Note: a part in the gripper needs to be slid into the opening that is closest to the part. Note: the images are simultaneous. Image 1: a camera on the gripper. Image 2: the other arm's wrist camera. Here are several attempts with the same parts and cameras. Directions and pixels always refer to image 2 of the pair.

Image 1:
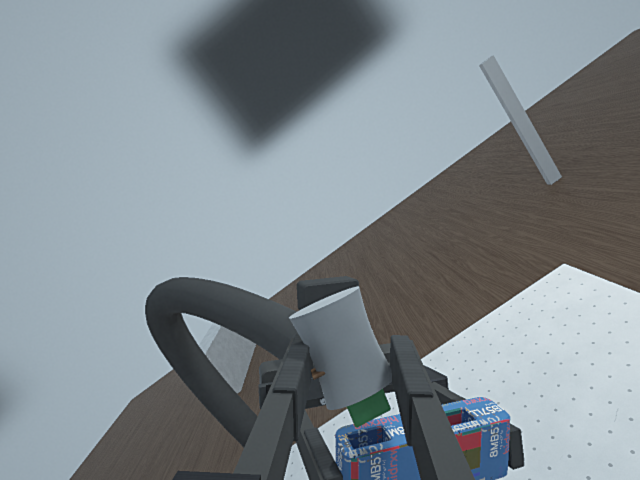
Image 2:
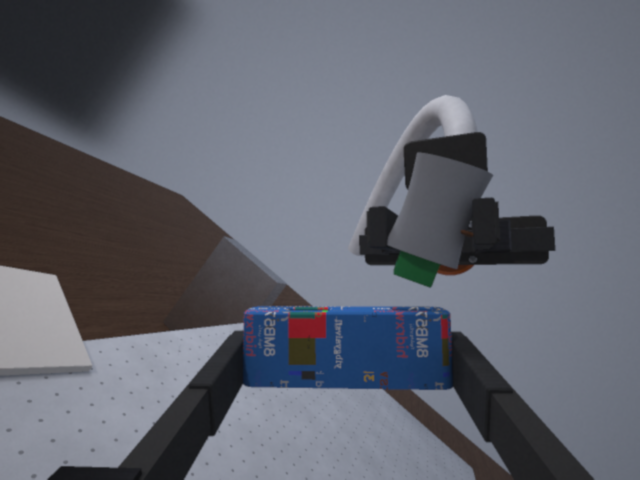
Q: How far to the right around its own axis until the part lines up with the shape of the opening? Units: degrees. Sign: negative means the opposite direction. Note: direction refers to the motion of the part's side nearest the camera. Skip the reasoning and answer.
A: 6

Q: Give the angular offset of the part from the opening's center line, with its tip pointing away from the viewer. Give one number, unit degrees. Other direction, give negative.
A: 6

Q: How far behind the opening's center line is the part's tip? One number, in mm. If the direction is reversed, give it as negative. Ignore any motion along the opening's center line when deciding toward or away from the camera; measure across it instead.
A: 2
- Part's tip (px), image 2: (411, 279)
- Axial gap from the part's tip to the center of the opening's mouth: 11 mm

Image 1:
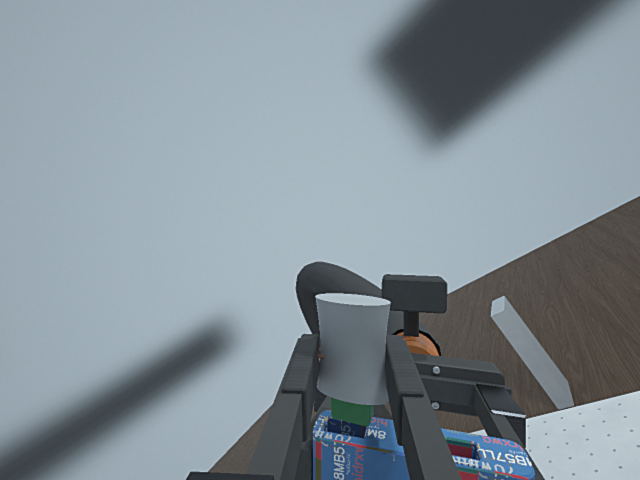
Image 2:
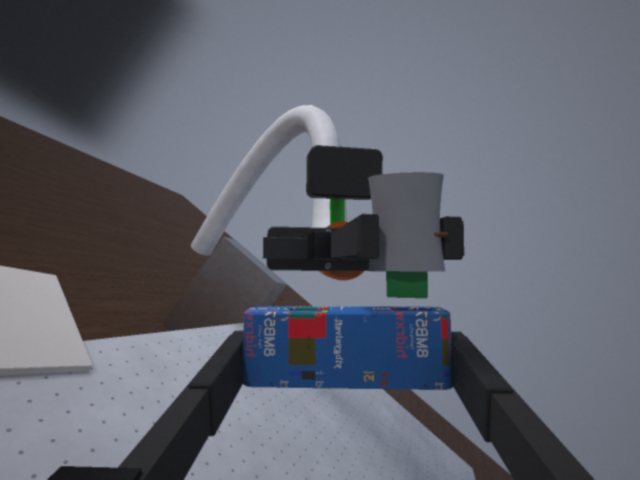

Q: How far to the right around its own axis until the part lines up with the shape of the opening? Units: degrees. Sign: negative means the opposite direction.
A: 7

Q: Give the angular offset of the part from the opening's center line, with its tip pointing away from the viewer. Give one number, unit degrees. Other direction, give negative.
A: 0

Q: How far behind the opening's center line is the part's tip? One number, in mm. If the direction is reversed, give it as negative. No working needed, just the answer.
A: -1
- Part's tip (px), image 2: (406, 297)
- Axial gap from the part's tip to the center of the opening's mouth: 5 mm

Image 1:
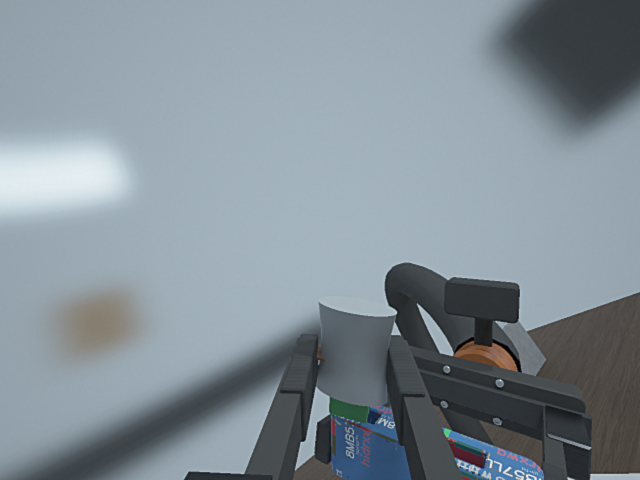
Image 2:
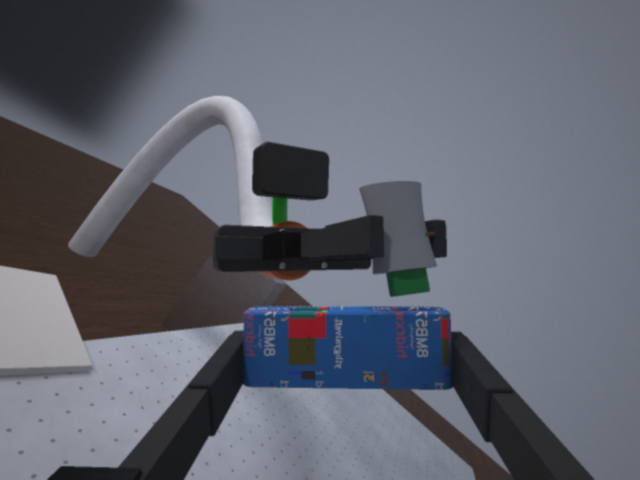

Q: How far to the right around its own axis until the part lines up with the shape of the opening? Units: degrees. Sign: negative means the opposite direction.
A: -16

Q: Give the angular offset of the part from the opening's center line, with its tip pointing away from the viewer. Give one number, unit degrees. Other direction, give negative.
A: -4

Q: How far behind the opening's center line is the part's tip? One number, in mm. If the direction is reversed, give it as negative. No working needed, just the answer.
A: 9
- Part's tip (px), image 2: (410, 294)
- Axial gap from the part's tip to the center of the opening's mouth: 5 mm

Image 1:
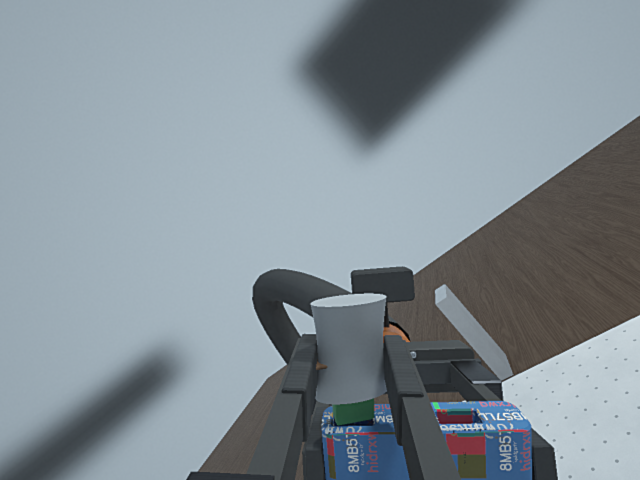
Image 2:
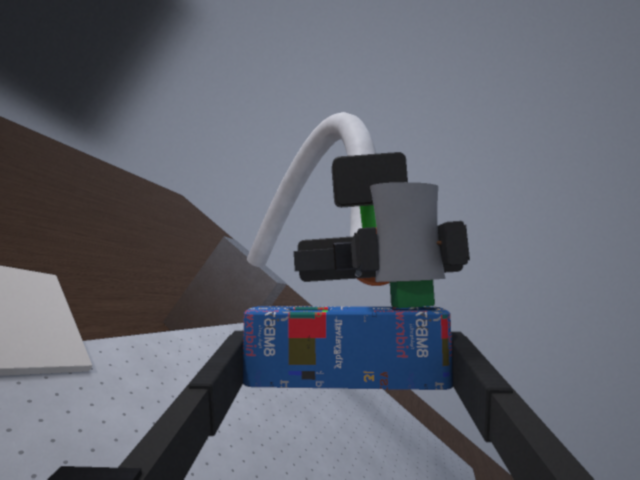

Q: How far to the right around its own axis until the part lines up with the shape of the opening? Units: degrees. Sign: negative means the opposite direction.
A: -16

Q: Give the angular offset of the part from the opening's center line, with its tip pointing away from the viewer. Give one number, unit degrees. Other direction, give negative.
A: -1

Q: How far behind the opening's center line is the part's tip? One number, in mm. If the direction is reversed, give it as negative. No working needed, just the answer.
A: 0
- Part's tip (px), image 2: (412, 306)
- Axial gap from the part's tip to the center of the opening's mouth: 1 mm

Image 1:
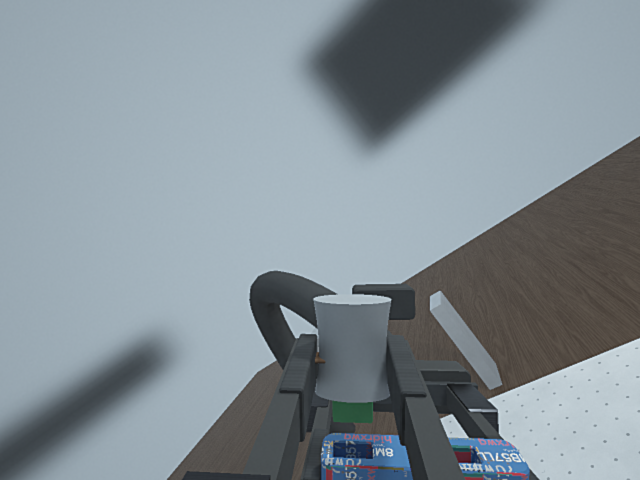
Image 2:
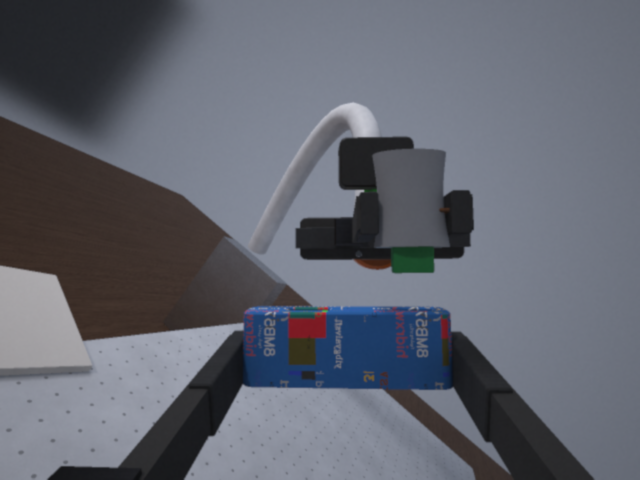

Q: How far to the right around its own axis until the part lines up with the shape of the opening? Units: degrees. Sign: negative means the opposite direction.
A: 0

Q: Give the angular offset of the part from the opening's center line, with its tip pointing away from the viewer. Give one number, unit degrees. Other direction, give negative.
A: 0

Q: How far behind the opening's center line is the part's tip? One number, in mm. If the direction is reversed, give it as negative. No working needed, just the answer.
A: 0
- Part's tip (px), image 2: (412, 272)
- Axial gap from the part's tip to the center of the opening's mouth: 14 mm
